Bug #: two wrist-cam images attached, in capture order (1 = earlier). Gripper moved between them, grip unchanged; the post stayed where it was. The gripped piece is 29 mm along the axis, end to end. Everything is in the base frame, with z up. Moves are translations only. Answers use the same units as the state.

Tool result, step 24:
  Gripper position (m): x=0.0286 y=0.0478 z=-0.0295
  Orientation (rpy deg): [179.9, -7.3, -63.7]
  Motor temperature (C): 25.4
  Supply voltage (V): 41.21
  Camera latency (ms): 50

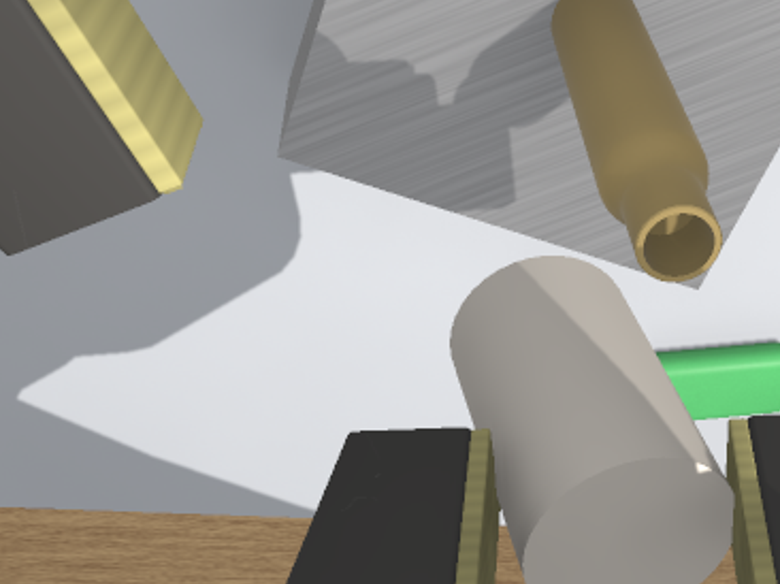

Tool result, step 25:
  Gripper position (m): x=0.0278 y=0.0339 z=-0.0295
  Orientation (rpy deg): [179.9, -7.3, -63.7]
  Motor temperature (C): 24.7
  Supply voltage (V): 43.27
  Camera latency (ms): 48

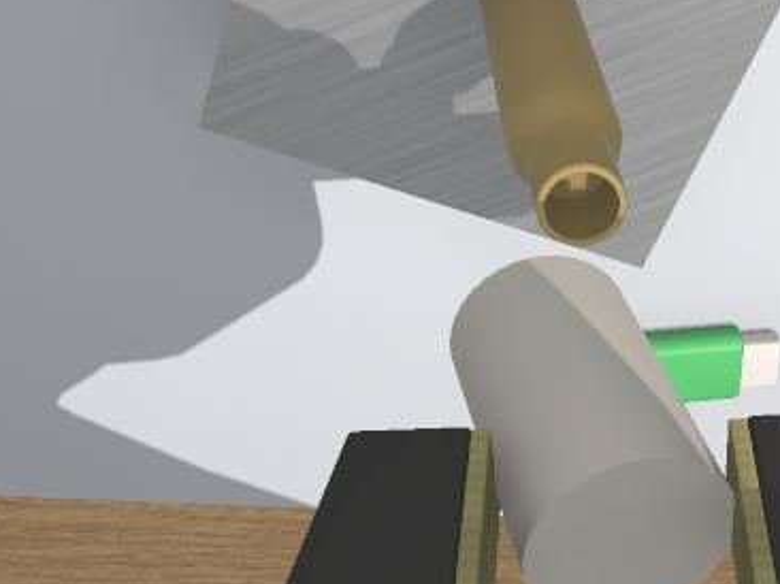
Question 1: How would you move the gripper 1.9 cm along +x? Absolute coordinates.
x=0.0468 y=0.0339 z=-0.0295
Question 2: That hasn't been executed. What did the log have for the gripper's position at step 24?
x=0.0286 y=0.0478 z=-0.0295
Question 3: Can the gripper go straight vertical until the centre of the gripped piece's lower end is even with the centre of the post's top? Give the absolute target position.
x=0.0278 y=0.0339 z=-0.0616
